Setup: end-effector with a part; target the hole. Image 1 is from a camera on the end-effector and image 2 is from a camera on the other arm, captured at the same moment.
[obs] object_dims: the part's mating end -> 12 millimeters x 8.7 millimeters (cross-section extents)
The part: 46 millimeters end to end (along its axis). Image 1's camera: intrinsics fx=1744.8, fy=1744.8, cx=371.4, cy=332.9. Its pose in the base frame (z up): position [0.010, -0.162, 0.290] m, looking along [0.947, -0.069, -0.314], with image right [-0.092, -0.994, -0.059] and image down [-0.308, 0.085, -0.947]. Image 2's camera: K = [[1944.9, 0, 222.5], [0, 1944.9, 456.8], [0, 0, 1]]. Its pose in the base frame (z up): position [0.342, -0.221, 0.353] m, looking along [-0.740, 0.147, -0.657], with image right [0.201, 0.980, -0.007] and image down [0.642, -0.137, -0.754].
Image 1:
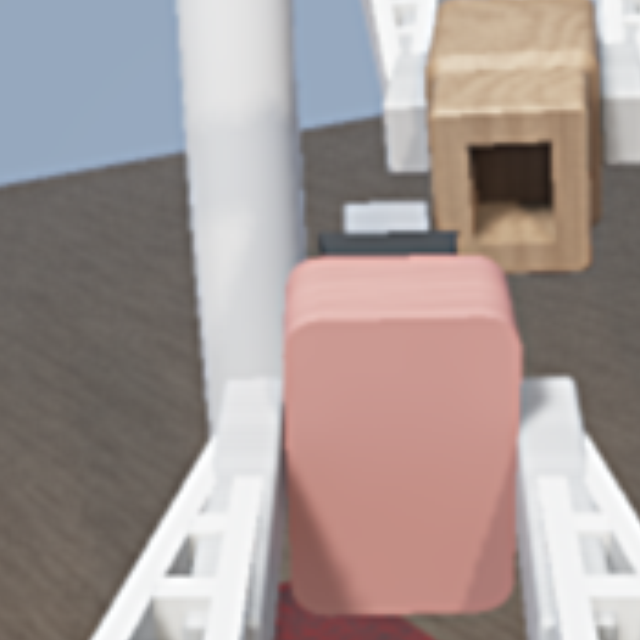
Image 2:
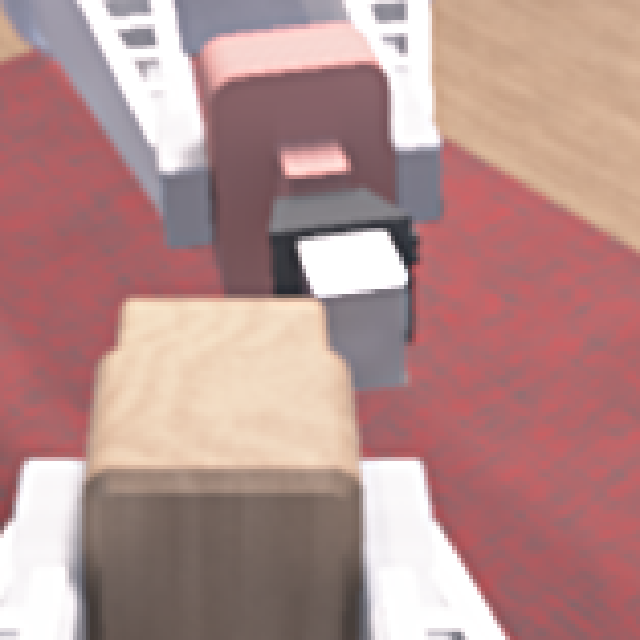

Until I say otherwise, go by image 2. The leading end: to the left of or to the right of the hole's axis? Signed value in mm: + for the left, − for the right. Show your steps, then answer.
Leading end at (363, 339), hole at (222, 404)
Gap along the axis ≈ 13.4 mm
Pushed straight in, it lands at (372, 403)
Its miss has a component of 148.9 px to the right
Scale that way ≈ 10.92 px/mm
Offset = 148.9 / 10.92 = 13.6 mm
=> -13.6
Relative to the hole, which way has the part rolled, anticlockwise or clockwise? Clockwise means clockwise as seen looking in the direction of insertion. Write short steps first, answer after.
Across its leading end, its midline runs from (321, 345) to (404, 334)
Matched to the hole, that would run from (321, 342) to (404, 337)
So it's rolled about 4° clockwise
=> Clockwise
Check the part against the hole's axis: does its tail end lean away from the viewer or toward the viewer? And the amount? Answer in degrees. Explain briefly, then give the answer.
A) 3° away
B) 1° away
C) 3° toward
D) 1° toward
Leading end at (363, 339)
30 mm back along its center line: (313, 212)
If it were straight, that would be at (346, 222)
The difference has a component of 14.0 px toward the viewer
At about 8.41 px/mm, that's 14.0 / 8.41 = 1.7 mm
Its tail end leans asin(1.7 / 30) = 3° that way, so its leading end points away from the viewer
=> C
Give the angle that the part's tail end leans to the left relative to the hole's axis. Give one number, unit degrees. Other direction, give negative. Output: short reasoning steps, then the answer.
Leading end at (363, 339)
30 mm back along its center line: (313, 212)
If it were straight, that would be at (346, 222)
The difference has a component of 32.1 px to the left
At about 9.03 px/mm, that's 32.1 / 9.03 = 3.6 mm
Its tail end leans asin(3.6 / 30) = 7° that way, so its leading end points to the right
=> +7
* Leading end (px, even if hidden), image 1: (385, 251)
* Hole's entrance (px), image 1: (511, 194)
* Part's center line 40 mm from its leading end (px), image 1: (399, 435)
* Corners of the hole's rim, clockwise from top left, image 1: (466, 144), (551, 141), (555, 242), (473, 245)
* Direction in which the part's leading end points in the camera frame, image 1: [-0.02, -0.46, 0.89]
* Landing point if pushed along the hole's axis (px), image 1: (395, 197)
